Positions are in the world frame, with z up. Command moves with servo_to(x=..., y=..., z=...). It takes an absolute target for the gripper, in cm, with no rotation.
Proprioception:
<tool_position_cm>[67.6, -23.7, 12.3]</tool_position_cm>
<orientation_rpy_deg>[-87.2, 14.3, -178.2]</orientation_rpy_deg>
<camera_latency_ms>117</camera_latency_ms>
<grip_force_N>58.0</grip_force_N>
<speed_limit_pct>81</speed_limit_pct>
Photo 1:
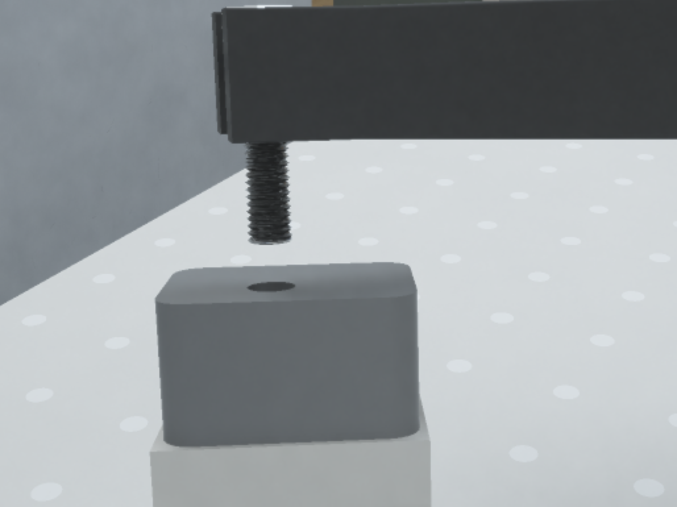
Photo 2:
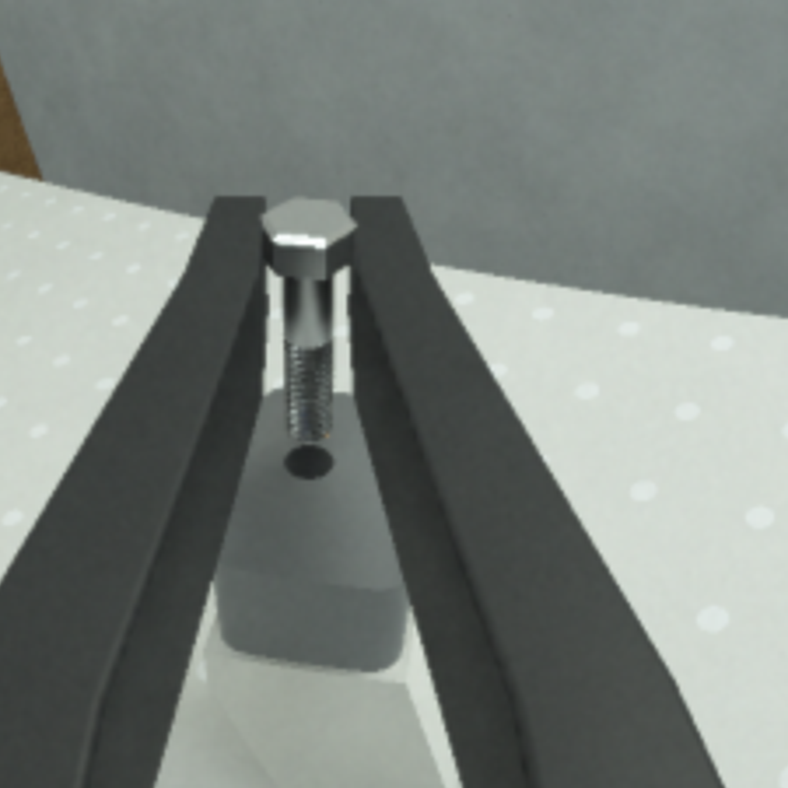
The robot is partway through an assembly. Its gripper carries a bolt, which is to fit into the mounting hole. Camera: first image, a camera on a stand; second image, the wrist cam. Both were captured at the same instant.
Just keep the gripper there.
servo_to(x=67.6, y=-23.7, z=12.3)
